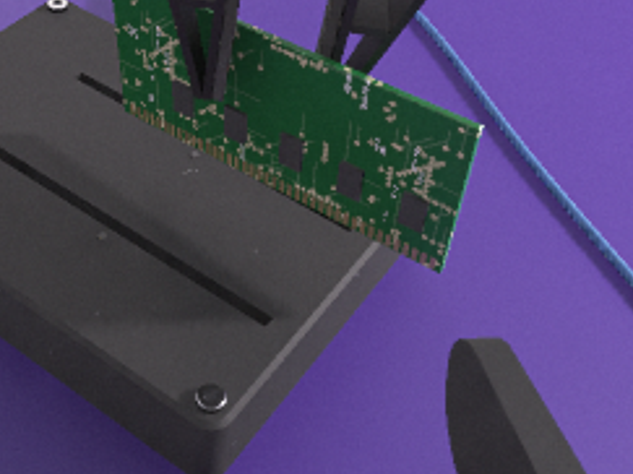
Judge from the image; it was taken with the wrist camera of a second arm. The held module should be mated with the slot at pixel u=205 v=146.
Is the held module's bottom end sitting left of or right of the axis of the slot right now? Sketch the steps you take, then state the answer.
Lower end at (270, 184), slot at (205, 146)
Gap along the axis ≈ 11.4 mm
Pushed straight in, it lands at (265, 218)
Its miss has a component of 67.7 px right
Scale that way ≈ 4.22 px/mm
Offset = 67.7 / 4.22 = 16.0 mm
So: right

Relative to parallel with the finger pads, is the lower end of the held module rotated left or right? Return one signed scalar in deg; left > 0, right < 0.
-7

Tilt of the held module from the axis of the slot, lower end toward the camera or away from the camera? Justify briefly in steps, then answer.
Lower end at (270, 184)
30 mm back along its center line: (276, 80)
If it were straight, that would be at (286, 78)
The difference has a component of 2.9 px toward the camera
At about 3.23 px/mm, that's 2.9 / 3.23 = 0.9 mm
Its back end leans asin(0.9 / 30) = 2° that way, so its lower end points away from the camera
So: away

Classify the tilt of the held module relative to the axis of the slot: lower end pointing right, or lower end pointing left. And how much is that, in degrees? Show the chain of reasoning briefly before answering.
Lower end at (270, 184)
30 mm back along its center line: (276, 80)
If it were straight, that would be at (286, 78)
The difference has a component of 10.7 px left
At about 5.1 px/mm, that's 10.7 / 5.1 = 2.1 mm
Its back end leans asin(2.1 / 30) = 4° that way, so its lower end points right
So: 4° right

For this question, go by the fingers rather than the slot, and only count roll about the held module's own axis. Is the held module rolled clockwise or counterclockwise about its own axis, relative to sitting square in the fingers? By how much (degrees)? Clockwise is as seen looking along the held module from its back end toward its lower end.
29° clockwise

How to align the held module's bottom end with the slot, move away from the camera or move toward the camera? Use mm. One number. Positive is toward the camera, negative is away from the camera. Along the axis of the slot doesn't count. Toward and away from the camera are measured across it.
-21.9

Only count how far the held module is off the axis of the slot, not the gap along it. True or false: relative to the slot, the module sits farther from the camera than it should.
False

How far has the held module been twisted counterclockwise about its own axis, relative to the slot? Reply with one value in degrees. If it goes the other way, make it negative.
0
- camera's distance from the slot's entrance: 22.9 cm
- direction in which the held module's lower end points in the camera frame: [0.03, 0.67, 0.74]
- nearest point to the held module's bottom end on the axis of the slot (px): (208, 111)
